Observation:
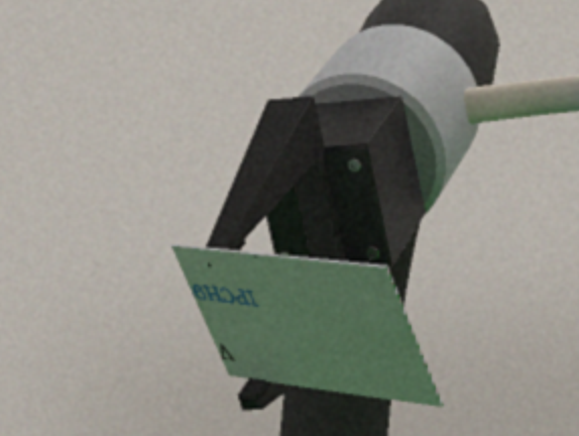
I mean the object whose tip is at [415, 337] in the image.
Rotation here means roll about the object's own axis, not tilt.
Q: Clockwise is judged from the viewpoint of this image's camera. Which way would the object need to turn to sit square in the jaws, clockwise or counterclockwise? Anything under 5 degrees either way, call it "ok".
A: clockwise

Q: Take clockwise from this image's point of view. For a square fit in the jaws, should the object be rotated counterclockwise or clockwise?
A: clockwise
